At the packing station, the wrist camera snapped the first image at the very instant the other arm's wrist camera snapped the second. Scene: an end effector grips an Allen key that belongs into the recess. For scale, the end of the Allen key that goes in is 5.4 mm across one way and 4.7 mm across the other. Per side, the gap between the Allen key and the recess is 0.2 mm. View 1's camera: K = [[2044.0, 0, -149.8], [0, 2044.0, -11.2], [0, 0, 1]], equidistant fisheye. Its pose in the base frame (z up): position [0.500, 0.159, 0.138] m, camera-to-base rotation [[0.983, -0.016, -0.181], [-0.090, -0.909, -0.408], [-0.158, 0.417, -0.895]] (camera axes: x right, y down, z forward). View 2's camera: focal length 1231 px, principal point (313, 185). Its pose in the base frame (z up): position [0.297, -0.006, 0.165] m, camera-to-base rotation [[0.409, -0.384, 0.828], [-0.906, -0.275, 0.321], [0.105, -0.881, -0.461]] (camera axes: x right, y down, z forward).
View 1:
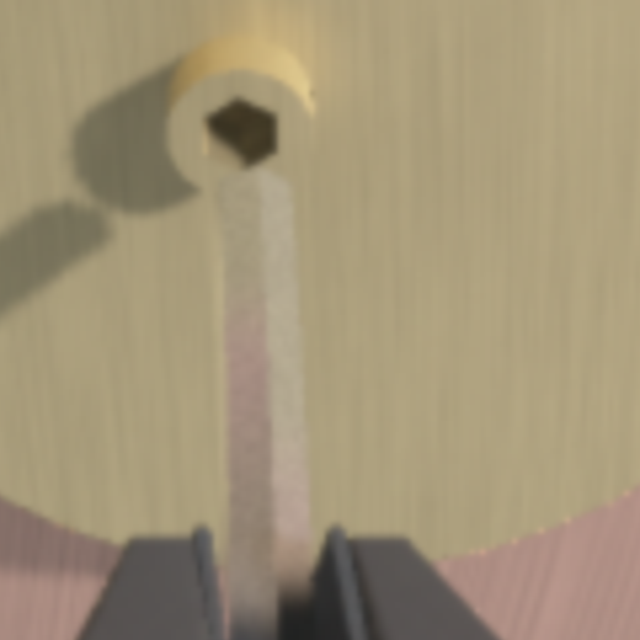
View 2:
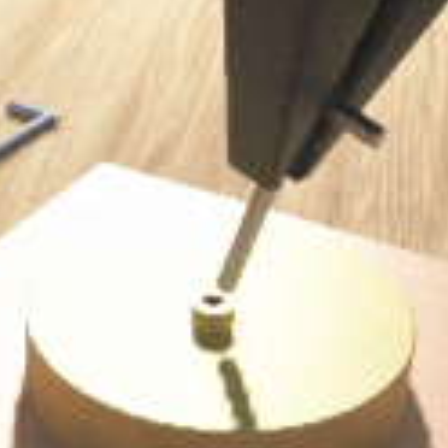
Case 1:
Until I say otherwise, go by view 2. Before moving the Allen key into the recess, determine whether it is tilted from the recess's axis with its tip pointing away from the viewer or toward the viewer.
Away

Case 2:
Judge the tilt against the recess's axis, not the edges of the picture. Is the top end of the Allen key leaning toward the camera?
Yes
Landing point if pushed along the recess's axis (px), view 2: (223, 301)

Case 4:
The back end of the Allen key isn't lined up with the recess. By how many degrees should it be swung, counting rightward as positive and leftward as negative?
-14°
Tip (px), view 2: (224, 287)
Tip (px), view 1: (252, 191)
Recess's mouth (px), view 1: (240, 135)
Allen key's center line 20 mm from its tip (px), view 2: (254, 215)
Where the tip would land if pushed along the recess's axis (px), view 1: (251, 163)
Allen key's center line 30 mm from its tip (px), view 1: (266, 573)
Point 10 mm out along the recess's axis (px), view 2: (216, 261)
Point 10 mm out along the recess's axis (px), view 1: (241, 212)
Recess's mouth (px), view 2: (213, 300)

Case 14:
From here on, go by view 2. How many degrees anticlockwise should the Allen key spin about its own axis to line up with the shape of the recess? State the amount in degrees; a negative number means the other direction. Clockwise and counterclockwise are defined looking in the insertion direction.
11
